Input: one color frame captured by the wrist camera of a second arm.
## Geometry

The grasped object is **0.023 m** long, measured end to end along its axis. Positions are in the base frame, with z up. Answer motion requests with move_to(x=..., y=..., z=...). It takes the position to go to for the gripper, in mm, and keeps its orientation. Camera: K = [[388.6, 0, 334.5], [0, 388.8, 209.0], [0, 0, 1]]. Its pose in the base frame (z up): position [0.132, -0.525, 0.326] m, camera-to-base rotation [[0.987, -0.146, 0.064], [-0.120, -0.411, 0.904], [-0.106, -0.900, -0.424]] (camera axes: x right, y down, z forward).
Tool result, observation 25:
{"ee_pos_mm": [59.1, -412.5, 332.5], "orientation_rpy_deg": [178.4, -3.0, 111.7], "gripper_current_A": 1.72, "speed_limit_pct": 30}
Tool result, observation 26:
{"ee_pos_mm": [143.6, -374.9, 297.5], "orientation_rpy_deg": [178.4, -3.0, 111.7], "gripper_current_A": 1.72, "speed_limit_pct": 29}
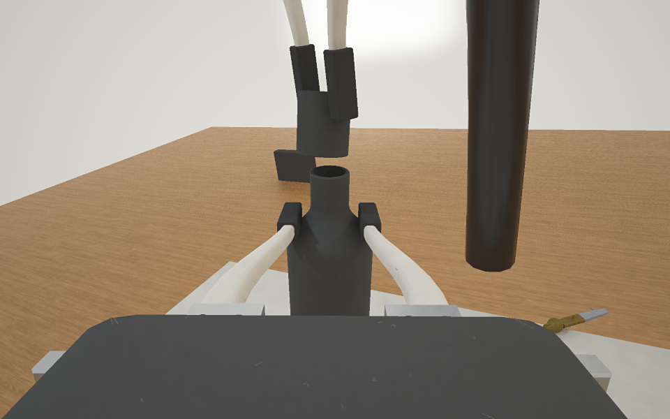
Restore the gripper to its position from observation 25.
move_to(x=59.1, y=-412.5, z=332.5)
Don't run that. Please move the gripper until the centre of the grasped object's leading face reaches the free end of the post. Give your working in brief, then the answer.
Now at [143.6, -374.9, 297.5]
Move by [1.9, -3.9, -6.2]
x: 143.6 + 1.9 = 145.5
y: -374.9 - 3.9 = -378.8
z: 297.5 - 6.2 = 291.3
Answer: move_to(x=145.5, y=-378.8, z=291.3)
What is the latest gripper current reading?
1.72 A
